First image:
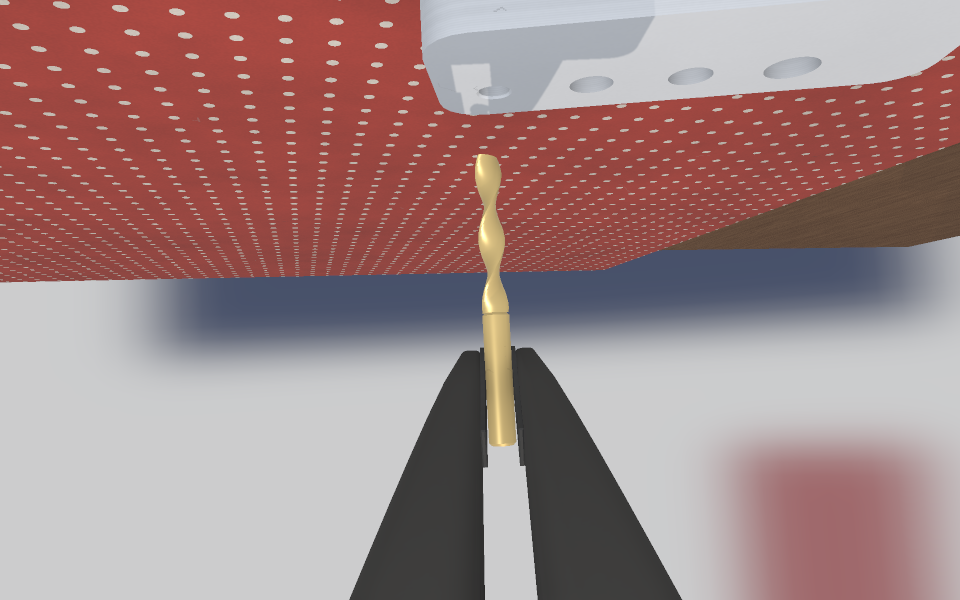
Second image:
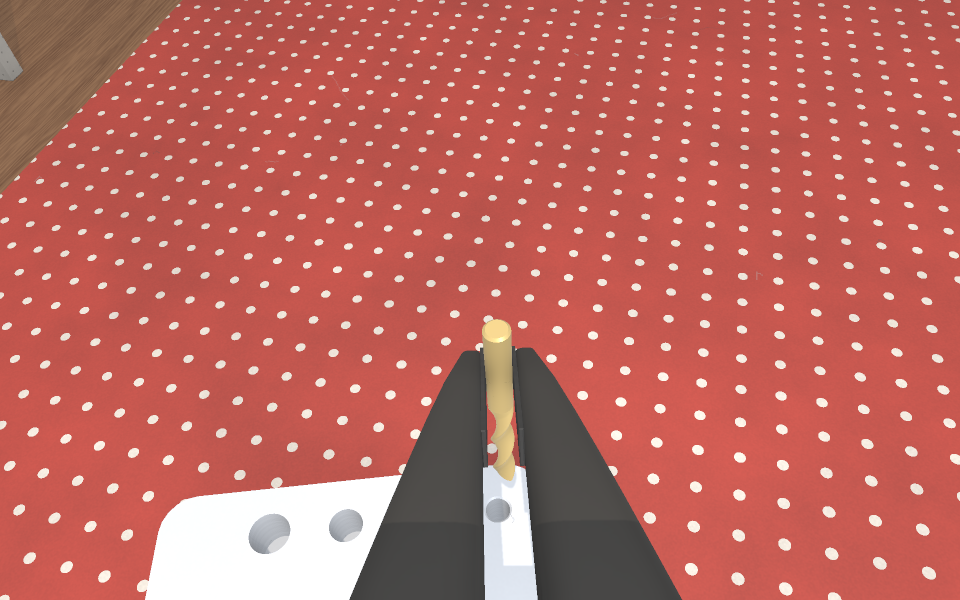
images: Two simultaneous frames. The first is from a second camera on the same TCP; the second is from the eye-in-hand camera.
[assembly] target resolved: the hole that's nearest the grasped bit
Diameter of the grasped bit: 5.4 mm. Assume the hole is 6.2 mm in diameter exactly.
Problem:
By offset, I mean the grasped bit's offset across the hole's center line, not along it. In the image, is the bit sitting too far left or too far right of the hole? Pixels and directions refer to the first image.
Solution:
Left
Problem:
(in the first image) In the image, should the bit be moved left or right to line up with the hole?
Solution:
Right
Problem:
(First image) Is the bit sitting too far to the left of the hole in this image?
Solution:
Yes
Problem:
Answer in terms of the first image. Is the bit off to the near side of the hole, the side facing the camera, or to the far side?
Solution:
far
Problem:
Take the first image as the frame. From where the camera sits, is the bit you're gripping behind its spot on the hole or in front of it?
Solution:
Behind
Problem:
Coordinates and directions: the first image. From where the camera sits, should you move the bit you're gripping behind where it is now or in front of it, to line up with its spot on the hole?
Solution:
In front
